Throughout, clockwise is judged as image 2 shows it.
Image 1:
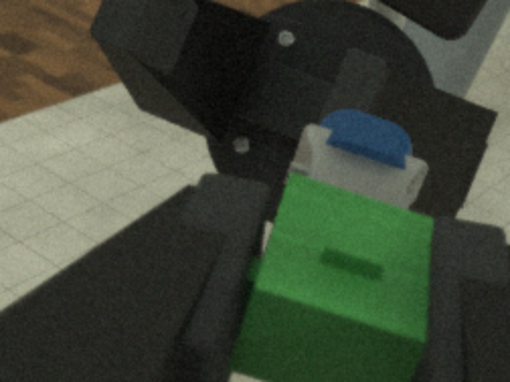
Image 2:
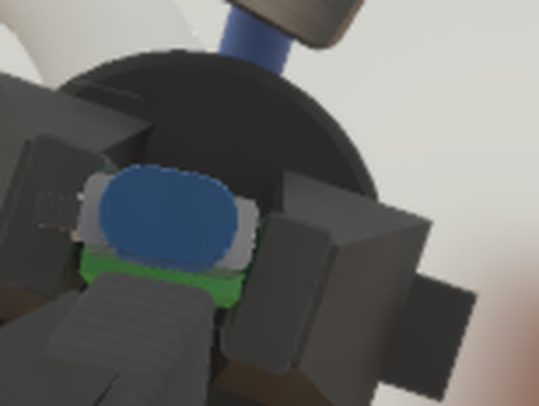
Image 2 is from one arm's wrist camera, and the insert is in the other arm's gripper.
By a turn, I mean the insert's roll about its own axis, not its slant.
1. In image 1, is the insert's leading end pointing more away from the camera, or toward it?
Away
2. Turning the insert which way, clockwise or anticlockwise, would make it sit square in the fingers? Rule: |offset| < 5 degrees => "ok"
Clockwise
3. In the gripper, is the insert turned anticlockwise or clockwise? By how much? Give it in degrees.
Anticlockwise, 9 degrees
